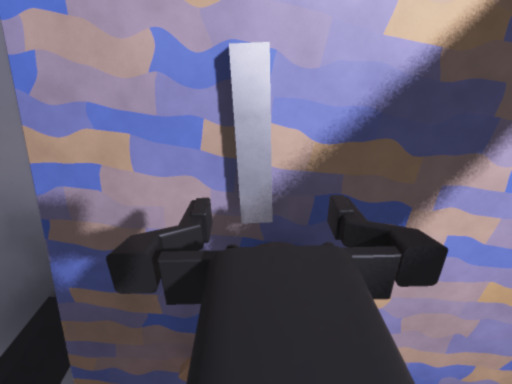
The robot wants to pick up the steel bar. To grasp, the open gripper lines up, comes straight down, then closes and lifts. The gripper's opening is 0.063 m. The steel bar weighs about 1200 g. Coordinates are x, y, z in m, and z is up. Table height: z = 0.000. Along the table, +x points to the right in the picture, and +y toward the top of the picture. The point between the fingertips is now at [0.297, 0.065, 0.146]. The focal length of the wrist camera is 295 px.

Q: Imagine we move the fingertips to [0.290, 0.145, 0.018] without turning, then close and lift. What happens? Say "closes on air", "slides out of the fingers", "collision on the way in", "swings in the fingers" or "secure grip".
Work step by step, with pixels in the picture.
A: Open fingertips: [214, 46] and [292, 45]
Their height above the table: 0.018 m
Way in: clear.
The fingers overlap it by 0.011 m from their tips.
Width at the pads: 0.031 m
Once gripped, the pads press on it head-on.
Weight: about 1200 g
Center of mass: [253, 140], 0.079 m horizontally from the middle of where it's gripped
That's more twist than the pads can resist.
Answer: swings in the fingers

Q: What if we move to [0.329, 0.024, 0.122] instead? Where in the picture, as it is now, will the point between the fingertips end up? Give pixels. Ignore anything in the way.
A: [313, 245]

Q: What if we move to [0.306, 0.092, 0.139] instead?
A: [287, 158]

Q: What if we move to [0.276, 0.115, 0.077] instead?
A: [234, 95]

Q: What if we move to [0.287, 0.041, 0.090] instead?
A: [251, 201]

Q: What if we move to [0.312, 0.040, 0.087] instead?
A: [284, 200]

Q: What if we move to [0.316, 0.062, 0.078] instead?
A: [289, 168]

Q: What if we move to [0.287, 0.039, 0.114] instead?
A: [251, 219]

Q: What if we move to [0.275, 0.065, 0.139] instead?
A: [230, 205]
